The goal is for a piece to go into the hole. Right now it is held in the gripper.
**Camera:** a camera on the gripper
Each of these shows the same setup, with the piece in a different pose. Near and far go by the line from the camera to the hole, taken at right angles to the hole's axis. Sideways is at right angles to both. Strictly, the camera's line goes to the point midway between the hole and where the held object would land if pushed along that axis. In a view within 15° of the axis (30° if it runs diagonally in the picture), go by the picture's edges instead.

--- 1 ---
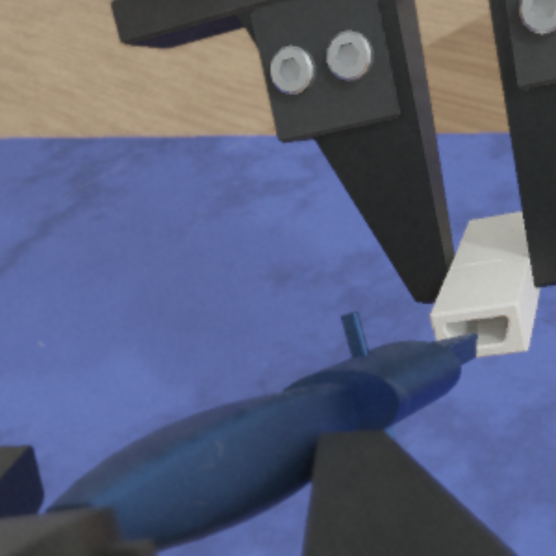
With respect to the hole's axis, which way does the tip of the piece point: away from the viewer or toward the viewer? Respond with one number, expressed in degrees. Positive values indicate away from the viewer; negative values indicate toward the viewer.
9.0

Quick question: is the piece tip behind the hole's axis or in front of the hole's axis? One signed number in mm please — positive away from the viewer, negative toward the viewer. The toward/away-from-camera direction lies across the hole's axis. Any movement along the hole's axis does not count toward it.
0
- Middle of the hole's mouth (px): (478, 333)
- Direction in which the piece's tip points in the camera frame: [0.51, -0.27, 0.82]

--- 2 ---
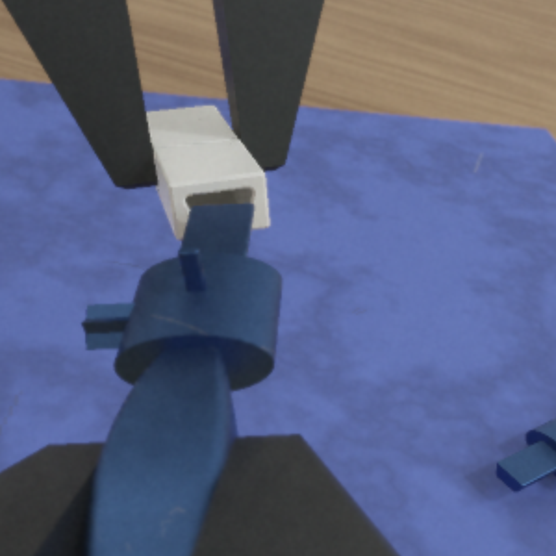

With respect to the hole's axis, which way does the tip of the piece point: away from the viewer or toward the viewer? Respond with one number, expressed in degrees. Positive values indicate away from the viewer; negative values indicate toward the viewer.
-3.4

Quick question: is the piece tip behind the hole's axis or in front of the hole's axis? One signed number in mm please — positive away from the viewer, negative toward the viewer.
0
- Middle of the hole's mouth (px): (220, 207)
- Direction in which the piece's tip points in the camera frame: [-0.02, -0.69, 0.73]

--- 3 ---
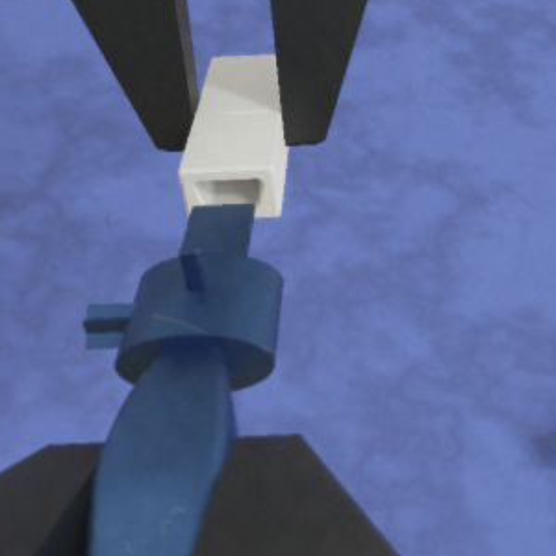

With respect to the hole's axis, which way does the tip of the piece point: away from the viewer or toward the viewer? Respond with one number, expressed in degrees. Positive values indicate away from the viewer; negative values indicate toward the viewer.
-0.1

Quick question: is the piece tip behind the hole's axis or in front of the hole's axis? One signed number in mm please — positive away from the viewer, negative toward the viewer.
0
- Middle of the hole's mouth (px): (230, 195)
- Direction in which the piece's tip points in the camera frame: [-0.01, -0.69, 0.73]

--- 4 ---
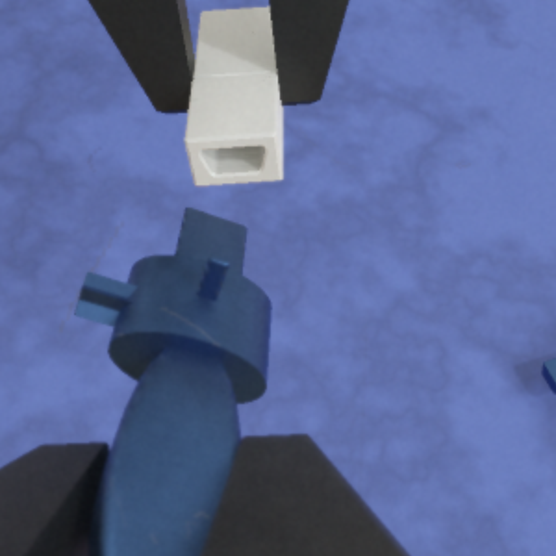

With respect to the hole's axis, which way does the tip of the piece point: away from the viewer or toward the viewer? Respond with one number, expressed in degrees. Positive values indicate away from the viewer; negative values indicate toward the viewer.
8.2

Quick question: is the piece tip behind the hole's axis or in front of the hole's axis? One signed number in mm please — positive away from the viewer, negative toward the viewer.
1
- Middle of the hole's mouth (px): (234, 161)
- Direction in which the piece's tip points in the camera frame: [-0.05, -0.66, 0.75]

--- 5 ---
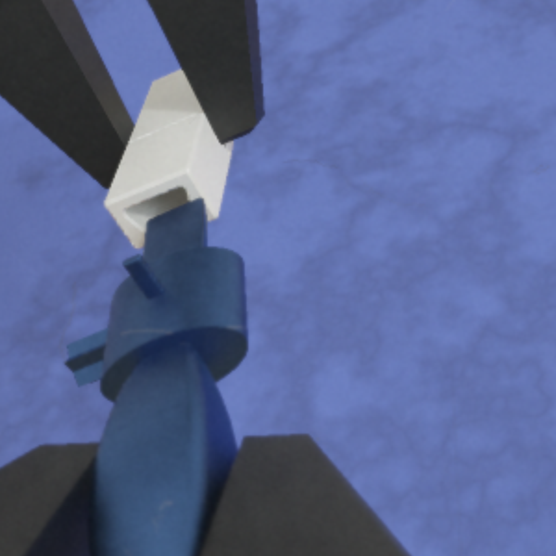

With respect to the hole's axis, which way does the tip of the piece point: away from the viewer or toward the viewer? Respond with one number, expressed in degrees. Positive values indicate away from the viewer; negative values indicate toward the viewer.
2.8
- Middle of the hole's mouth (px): (161, 211)
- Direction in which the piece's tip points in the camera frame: [-0.13, -0.68, 0.72]

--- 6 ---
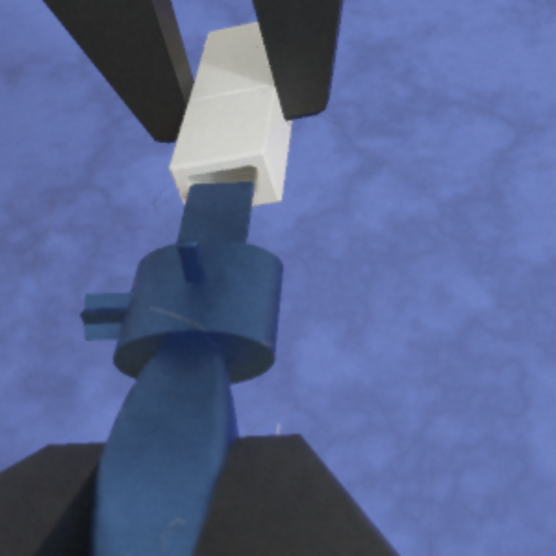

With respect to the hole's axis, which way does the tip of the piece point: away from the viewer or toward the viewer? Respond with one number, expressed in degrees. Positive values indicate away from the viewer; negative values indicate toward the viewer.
0.4

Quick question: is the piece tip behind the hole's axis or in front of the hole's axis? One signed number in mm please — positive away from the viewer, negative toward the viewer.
0
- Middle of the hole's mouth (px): (225, 186)
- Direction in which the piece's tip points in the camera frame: [-0.01, -0.74, 0.67]

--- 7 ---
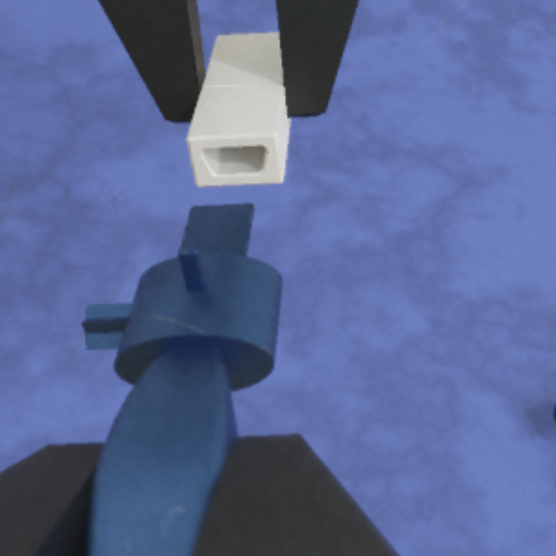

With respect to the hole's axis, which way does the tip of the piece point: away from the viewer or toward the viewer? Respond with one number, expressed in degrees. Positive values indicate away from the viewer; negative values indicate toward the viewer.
0.0

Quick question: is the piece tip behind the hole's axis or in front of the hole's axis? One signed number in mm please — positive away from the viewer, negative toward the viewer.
0
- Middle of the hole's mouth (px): (235, 161)
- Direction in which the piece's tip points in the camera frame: [-0.02, -0.69, 0.73]
